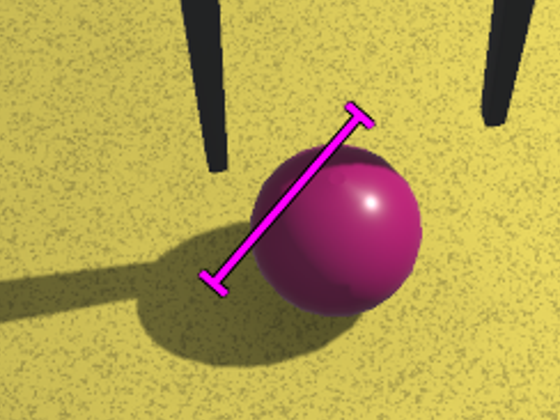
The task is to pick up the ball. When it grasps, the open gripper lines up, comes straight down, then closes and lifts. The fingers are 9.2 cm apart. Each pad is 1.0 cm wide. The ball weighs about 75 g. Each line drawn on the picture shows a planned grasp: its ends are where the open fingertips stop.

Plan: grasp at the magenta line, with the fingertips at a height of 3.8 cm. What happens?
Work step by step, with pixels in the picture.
Open fingertips: [213, 283] and [359, 115]
Way in: clear.
The fingers overlap it by 2.0 cm from their tips.
They meet a corner or a slope.
That's too steep for friction to hold.
Answer: It slips out of the fingers as they lift.
